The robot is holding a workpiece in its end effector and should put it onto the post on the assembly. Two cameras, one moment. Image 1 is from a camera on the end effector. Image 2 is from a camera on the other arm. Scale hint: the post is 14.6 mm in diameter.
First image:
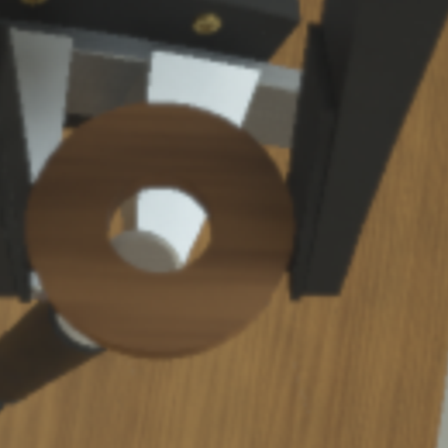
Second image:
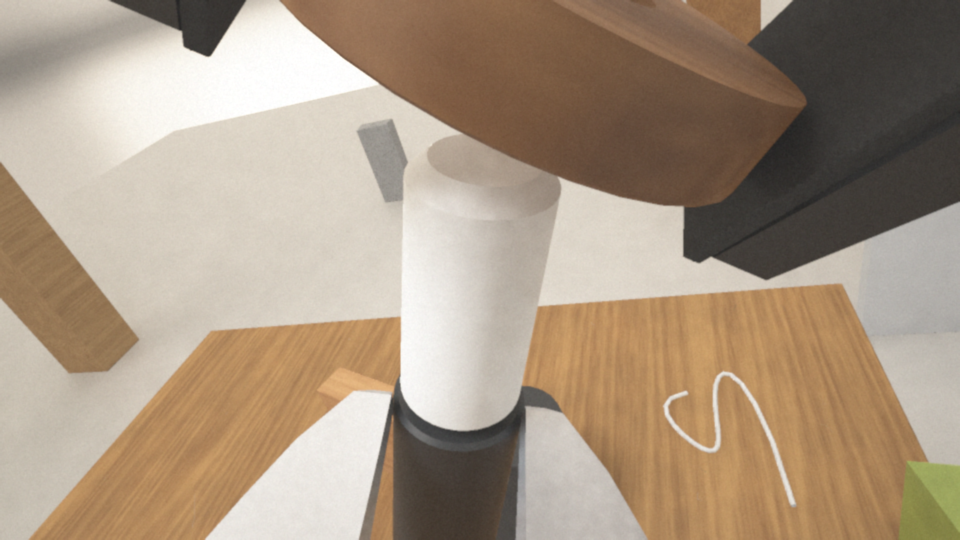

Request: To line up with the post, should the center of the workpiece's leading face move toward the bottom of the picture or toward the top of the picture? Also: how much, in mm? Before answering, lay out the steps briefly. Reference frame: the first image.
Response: Leading end at (159, 235), post at (145, 270)
Gap along the axis ≈ 10.5 mm
Pushed straight on, it lands at (137, 253)
Its miss has a component of 16.6 px toward the top of the picture
Scale that way ≈ 6.08 px/mm
Offset = 16.6 / 6.08 = 2.7 mm
So: Down, 2.7 mm
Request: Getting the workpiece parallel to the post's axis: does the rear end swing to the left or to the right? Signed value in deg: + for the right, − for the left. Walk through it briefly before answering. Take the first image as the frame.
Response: Leading end at (159, 235)
10 mm back along its center line: (159, 215)
If it were straight, that would be at (183, 217)
The difference has a component of 22.7 px to the left
At about 6.91 px/mm, that's 22.7 / 6.91 = 3.3 mm
Its rear end leans asin(3.3 / 10) = 19° that way, so its leading end points to the right
So: 19
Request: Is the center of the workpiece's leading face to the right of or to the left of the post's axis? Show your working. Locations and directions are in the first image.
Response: Leading end at (159, 235), post at (145, 270)
Gap along the axis ≈ 10.5 mm
Pushed straight on, it lands at (137, 253)
Its miss has a component of 7.4 px to the left
Scale that way ≈ 6.12 px/mm
Offset = 7.4 / 6.12 = 1.2 mm
So: Left
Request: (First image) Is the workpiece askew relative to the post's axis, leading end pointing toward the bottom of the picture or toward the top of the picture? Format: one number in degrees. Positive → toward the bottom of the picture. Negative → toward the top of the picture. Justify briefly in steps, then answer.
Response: Leading end at (159, 235)
10 mm back along its center line: (159, 215)
If it were straight, that would be at (183, 217)
The difference has a component of 0.8 px toward the top of the picture
At about 6.79 px/mm, that's 0.8 / 6.79 = 0.1 mm
Its rear end leans asin(0.1 / 10) = 1° that way, so its leading end points toward the bottom of the picture
So: 1
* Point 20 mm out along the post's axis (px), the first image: (190, 237)
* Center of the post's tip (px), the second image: (485, 158)
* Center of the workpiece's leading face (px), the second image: (514, 48)
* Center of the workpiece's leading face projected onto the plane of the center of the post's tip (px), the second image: (498, 173)
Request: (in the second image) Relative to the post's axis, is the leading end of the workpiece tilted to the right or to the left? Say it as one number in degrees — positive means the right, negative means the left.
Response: -19
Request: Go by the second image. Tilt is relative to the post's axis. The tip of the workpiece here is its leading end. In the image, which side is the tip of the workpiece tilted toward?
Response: Left
